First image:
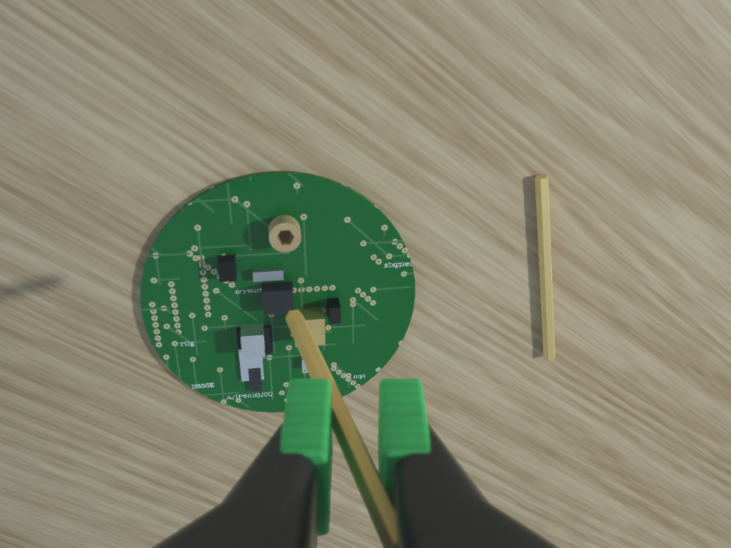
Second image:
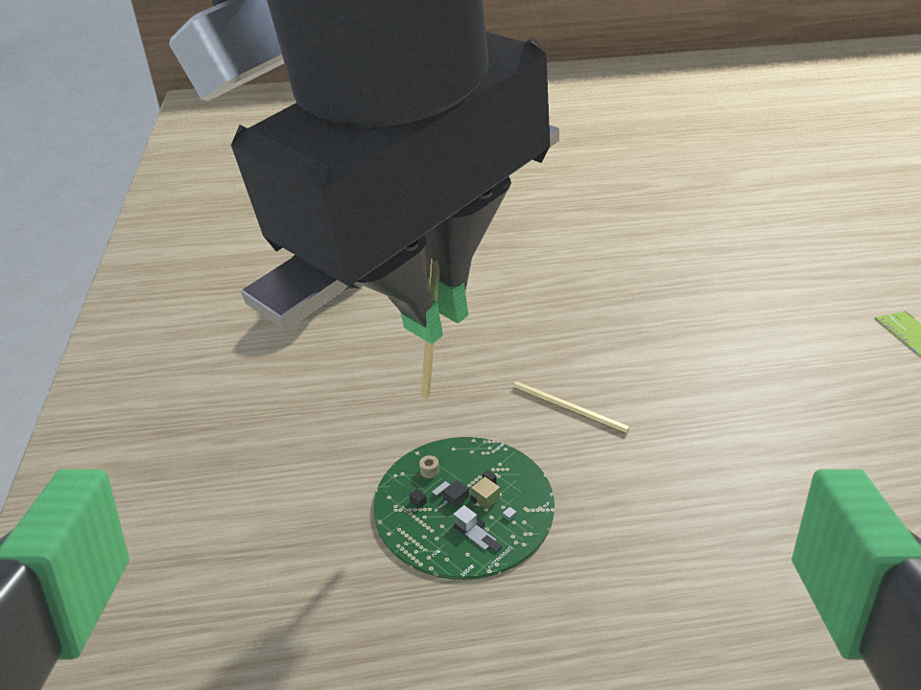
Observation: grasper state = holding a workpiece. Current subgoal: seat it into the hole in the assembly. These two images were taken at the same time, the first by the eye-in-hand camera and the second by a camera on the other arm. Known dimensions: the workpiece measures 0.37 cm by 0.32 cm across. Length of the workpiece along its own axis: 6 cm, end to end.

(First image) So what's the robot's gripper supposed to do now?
Tilt the workpiece's back end 9.5 degrees left, pivoting on its tip. Then push it straight in.
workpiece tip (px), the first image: (293, 316)
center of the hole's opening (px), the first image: (285, 237)
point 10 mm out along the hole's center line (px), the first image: (287, 254)
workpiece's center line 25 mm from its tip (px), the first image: (326, 388)
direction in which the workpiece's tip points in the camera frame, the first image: [-0.30, -0.43, 0.85]
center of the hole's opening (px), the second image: (429, 462)
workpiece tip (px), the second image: (425, 395)
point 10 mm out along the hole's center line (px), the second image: (427, 445)
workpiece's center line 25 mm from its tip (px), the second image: (429, 341)
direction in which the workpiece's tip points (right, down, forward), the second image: [-0.09, 0.86, 0.51]
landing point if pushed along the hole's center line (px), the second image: (429, 462)
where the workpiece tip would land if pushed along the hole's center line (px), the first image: (285, 239)
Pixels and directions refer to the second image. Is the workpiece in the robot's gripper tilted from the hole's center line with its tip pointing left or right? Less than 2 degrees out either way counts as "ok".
left
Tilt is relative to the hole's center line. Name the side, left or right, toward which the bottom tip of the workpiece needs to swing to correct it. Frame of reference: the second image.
right
